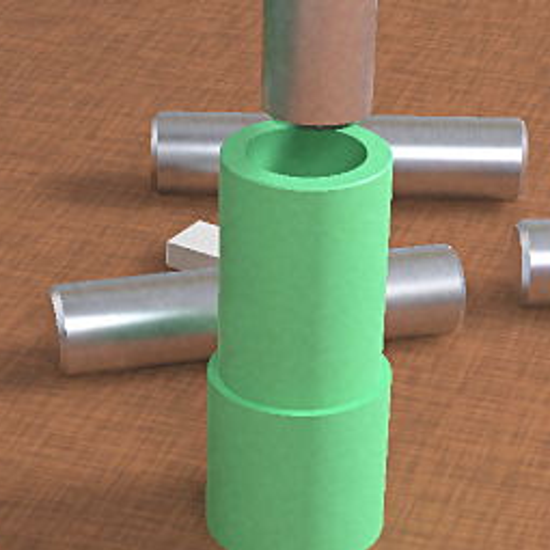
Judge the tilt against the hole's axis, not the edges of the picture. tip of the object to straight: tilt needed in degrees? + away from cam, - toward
+3.6°
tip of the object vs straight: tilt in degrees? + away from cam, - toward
-3.6°
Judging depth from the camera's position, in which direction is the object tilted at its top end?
Away from the camera's position
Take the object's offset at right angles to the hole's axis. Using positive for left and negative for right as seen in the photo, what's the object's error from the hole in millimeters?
-1.5 mm
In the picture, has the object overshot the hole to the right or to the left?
It has overshot to the right.
